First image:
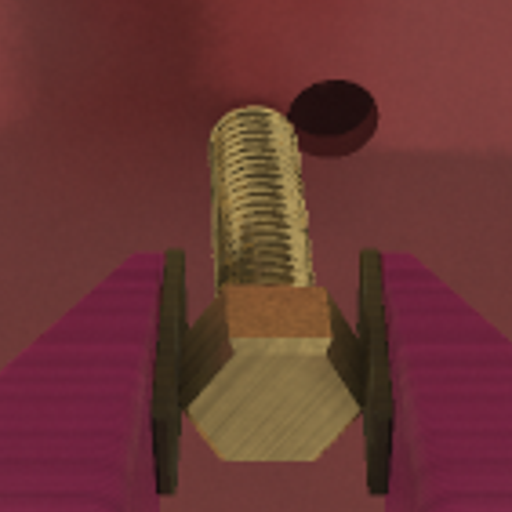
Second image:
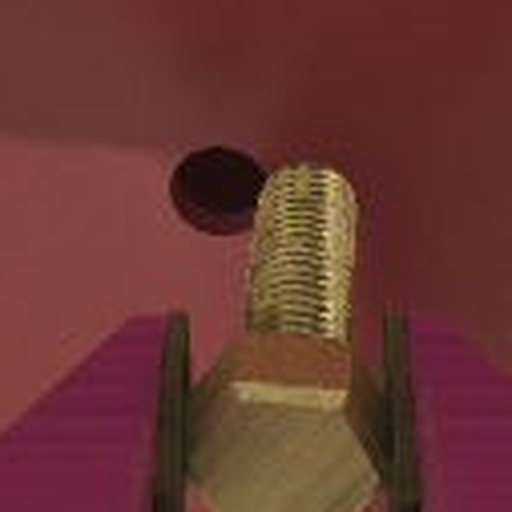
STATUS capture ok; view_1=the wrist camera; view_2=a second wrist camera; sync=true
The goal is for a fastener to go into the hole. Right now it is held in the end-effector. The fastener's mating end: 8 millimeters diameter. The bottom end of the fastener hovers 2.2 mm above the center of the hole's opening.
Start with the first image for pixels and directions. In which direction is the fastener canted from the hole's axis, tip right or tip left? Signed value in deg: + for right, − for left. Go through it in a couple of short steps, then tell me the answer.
Tip at [252, 141]
30 mm back along its center line: [271, 373]
If it were straight, that would be at [274, 370]
The difference has a component of 3.0 px left
At about 13.56 px/mm, that's 3.0 / 13.56 = 0.2 mm
Its back end leans asin(0.2 / 30) = 0° that way
Answer: 0
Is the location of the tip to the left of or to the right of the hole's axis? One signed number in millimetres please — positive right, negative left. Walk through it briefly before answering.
Tip at [252, 141], hole at [332, 119]
Gap along the axis ≈ 2.2 mm
Pushed straight in, it lands at [251, 127]
Its miss has a component of 81.2 px left
Scale that way ≈ 11.07 px/mm
Offset = 81.2 / 11.07 = 7.3 mm
Answer: -7.3
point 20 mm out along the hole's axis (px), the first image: [356, 257]
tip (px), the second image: [307, 203]
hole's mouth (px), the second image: [220, 192]
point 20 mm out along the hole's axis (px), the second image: [193, 334]
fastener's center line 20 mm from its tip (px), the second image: [294, 347]
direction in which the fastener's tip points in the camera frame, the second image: [0.06, -0.63, 0.78]
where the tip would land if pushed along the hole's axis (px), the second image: [308, 189]
